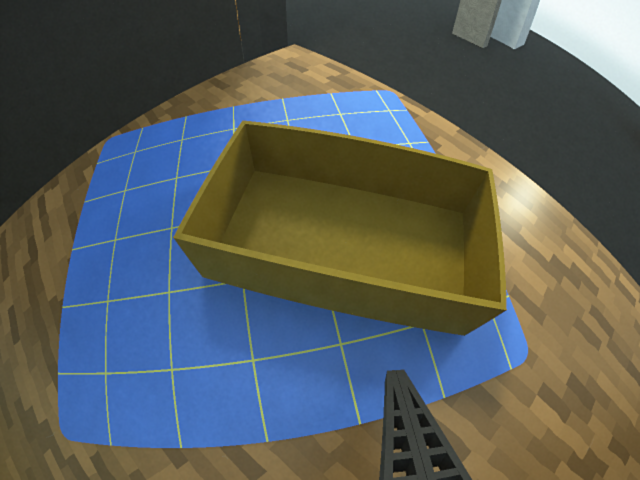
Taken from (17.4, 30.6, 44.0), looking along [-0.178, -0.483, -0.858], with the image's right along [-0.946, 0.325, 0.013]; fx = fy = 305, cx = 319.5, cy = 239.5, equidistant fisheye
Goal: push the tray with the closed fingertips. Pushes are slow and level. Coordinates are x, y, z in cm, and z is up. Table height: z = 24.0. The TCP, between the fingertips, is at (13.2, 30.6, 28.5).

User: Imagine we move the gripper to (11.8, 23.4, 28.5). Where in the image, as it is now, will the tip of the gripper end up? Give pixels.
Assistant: (366, 251)

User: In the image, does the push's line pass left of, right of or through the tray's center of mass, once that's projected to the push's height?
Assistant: Through it

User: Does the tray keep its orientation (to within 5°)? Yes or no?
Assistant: Yes

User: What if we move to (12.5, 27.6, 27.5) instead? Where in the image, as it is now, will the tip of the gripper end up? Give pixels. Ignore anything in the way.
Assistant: (381, 325)

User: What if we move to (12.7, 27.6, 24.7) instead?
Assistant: (369, 336)

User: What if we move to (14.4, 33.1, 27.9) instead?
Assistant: (388, 428)

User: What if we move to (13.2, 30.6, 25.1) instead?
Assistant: (381, 380)

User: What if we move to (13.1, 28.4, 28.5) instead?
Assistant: (379, 336)

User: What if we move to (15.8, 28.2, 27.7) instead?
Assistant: (330, 353)
